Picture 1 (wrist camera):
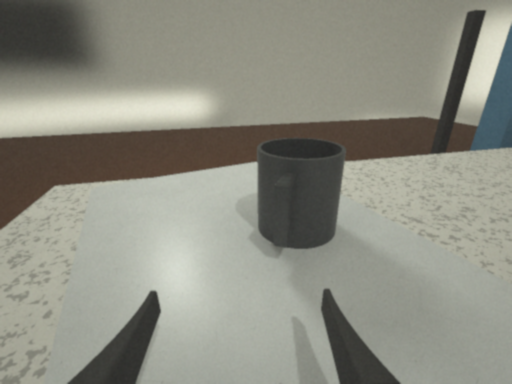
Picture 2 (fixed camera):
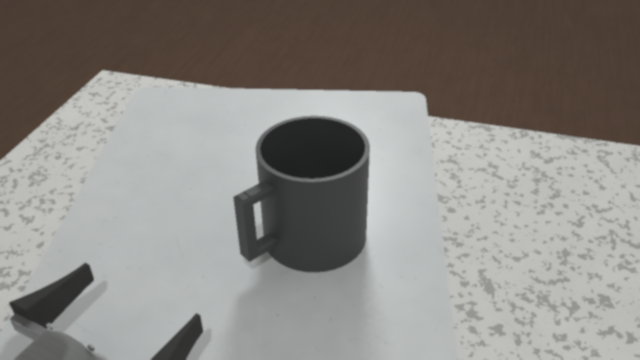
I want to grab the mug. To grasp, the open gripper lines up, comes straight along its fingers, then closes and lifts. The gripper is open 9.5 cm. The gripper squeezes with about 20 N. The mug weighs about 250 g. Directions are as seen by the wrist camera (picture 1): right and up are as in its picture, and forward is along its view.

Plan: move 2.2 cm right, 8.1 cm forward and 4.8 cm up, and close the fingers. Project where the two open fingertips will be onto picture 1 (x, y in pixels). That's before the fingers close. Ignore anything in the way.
(217, 208) and (324, 207)

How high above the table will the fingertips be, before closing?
5.0 cm

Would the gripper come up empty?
No.

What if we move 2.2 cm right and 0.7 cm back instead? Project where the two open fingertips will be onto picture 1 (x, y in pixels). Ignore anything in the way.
(193, 306) and (363, 304)
